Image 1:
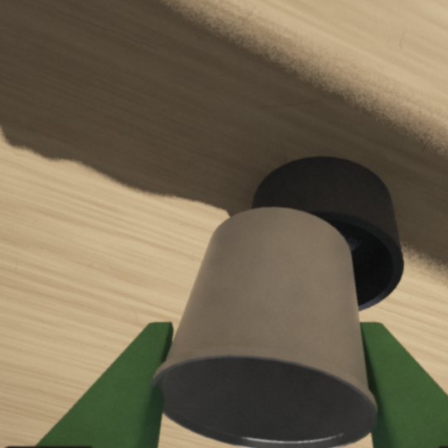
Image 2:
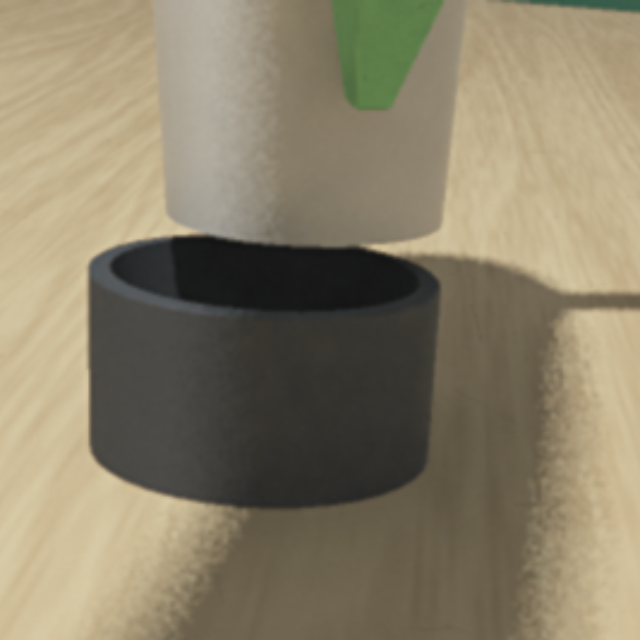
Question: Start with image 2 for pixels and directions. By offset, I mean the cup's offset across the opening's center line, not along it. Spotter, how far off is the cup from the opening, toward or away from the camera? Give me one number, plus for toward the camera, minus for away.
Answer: -17.3 mm
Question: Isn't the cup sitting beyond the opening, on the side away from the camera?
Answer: Yes
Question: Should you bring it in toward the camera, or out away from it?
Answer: In toward the camera
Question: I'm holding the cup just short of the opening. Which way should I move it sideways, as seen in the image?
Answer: Left.
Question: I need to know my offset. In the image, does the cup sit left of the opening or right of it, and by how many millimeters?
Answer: Right of it, 6.0 mm
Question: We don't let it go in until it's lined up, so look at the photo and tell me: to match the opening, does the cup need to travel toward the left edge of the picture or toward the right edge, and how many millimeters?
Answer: Toward the left edge, 6.0 mm
